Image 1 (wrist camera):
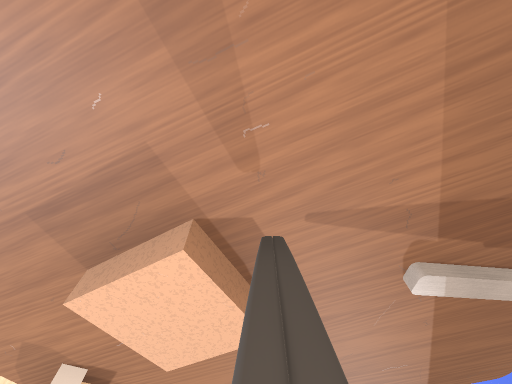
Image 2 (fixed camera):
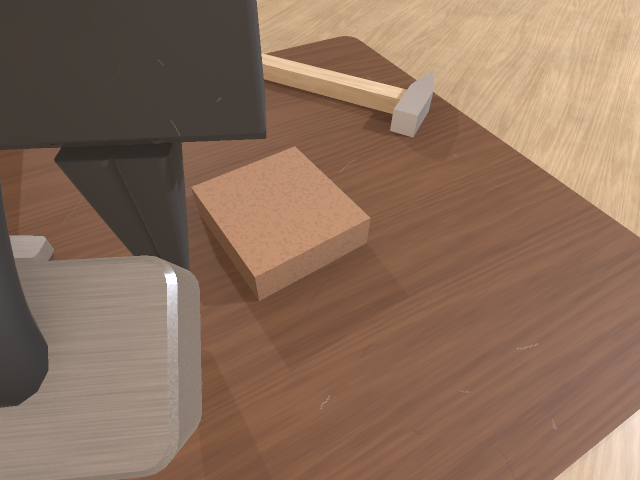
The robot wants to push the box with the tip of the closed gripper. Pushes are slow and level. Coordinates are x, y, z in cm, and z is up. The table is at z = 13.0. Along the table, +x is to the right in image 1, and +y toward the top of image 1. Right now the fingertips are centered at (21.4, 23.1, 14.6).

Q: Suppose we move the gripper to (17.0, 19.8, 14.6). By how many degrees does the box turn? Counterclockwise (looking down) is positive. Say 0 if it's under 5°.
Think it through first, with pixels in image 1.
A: The push goes from (272, 239) to (188, 286).
In image 1, it goes mostly left.
The center of mass is at (178, 304). Projected to the push's height, it's at (176, 311).
The push's line passes above the center of mass.
Pushing left, above the center of mass, turns it counterclockwise.
Answer: 10

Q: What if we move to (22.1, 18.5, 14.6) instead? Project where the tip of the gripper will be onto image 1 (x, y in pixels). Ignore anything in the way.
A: (281, 298)

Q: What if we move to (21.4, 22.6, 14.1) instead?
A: (271, 238)
